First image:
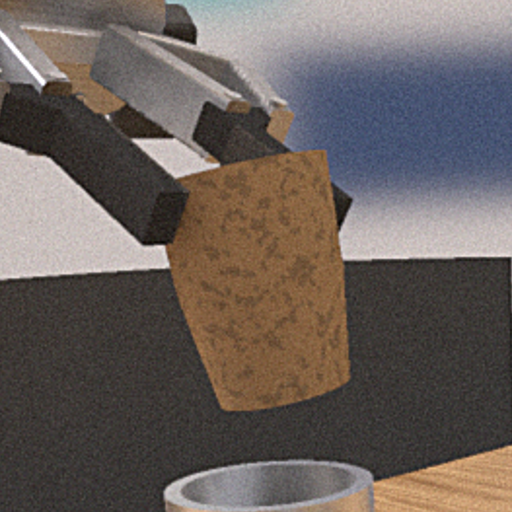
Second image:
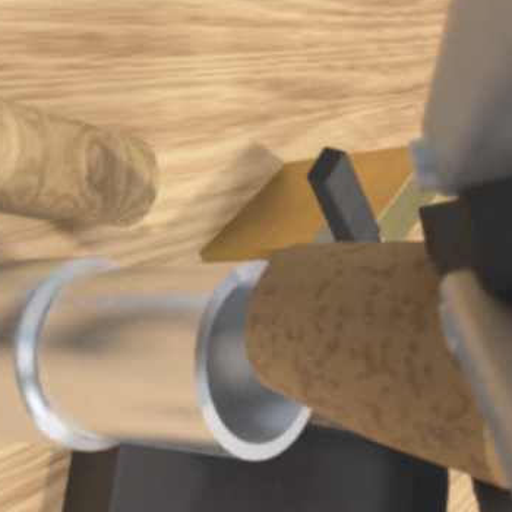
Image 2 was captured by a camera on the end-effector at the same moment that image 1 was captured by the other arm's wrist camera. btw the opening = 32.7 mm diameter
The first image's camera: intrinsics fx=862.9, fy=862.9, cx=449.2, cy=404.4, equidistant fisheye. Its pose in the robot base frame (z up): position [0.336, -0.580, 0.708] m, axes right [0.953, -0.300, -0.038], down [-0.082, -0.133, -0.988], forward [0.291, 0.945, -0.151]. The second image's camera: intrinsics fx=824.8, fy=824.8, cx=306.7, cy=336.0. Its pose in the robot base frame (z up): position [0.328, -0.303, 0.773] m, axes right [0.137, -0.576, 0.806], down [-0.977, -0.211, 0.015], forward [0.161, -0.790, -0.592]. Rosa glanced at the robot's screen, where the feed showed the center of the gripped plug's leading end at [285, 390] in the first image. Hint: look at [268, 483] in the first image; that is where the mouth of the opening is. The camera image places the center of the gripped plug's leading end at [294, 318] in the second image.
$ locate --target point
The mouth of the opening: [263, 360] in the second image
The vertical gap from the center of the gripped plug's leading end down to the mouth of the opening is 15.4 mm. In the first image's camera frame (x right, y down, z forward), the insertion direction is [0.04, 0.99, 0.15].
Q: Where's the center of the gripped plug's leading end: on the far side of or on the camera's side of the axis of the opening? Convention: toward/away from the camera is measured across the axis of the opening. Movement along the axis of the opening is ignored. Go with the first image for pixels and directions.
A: far side
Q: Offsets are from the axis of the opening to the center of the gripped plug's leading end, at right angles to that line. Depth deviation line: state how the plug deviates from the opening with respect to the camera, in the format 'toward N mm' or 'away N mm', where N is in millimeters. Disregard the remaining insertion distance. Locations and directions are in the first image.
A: away 12.6 mm
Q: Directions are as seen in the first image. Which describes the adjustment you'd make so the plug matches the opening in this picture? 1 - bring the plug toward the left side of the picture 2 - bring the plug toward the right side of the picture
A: 1
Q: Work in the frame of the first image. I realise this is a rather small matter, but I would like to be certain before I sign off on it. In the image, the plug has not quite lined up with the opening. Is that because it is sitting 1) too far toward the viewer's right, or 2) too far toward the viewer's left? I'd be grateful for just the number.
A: 1
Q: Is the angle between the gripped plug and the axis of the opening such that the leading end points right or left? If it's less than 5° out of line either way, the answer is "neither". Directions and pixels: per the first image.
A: right
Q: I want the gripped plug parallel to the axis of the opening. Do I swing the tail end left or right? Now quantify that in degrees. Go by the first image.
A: right, 9°
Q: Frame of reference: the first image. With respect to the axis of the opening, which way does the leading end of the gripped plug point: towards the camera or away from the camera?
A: away
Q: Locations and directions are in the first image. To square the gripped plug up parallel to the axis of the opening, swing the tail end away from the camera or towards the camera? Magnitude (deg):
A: away, 4°
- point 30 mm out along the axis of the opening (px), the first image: [256, 319]
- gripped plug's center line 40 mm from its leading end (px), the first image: [241, 188]
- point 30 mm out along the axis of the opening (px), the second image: [398, 365]
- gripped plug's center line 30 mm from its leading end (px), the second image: [450, 352]
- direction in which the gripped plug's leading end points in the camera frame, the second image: [-0.80, -0.19, 0.57]
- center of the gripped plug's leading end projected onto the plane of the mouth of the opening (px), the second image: [227, 317]
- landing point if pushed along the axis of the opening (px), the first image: [290, 467]
